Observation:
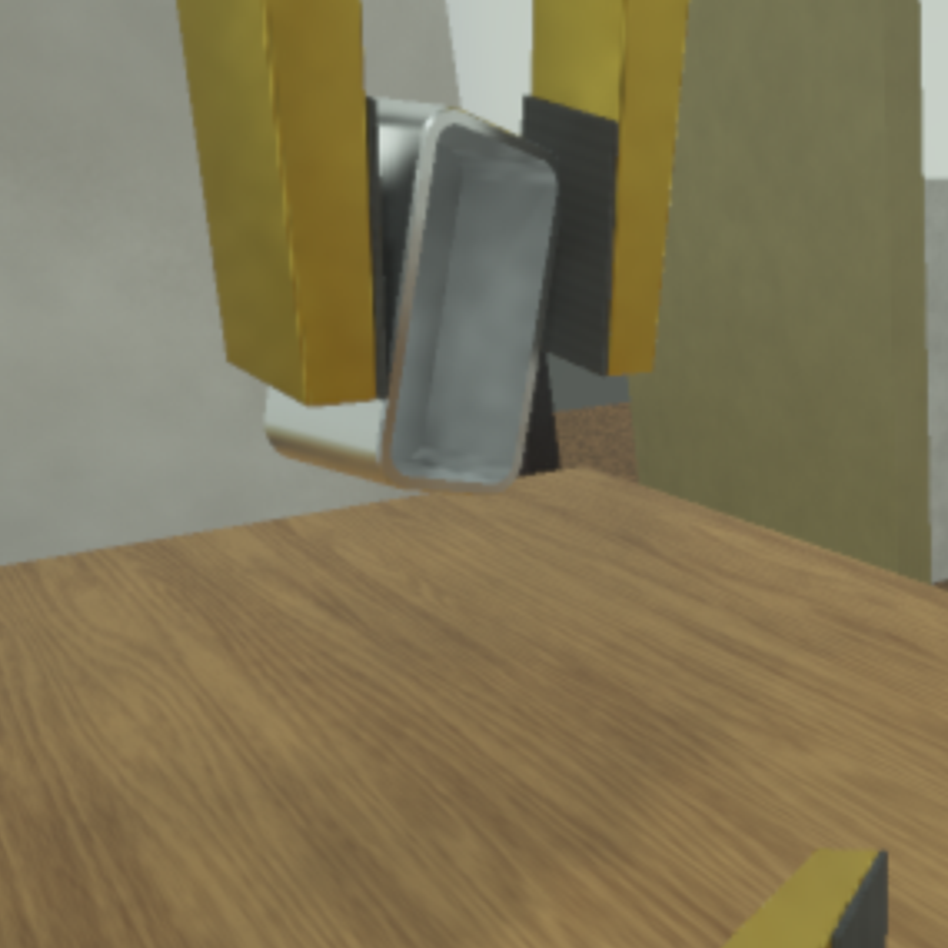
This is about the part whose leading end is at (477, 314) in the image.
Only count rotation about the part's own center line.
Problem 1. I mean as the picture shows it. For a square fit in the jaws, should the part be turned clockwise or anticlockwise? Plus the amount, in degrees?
Anticlockwise, 16 degrees
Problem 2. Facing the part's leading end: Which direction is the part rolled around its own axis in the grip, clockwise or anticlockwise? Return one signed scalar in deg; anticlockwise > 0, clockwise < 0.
-16
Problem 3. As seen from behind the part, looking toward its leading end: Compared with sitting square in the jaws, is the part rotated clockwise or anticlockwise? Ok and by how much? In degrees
Anticlockwise, 16 degrees
